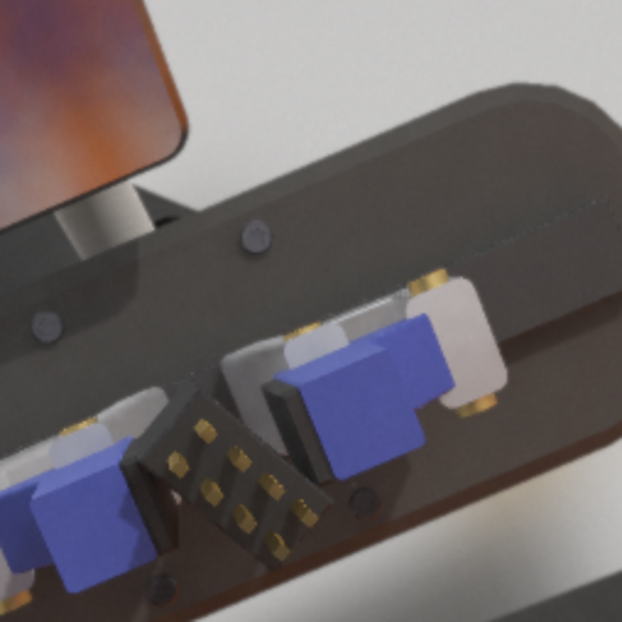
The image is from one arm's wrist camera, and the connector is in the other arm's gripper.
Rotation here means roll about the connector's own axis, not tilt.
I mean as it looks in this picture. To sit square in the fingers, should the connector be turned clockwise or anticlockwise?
clockwise

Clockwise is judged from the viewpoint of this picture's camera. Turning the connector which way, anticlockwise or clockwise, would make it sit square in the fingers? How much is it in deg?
27° clockwise

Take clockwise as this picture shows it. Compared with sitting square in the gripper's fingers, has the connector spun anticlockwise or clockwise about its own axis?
anticlockwise

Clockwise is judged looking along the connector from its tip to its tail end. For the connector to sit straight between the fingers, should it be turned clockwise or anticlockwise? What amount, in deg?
27° clockwise
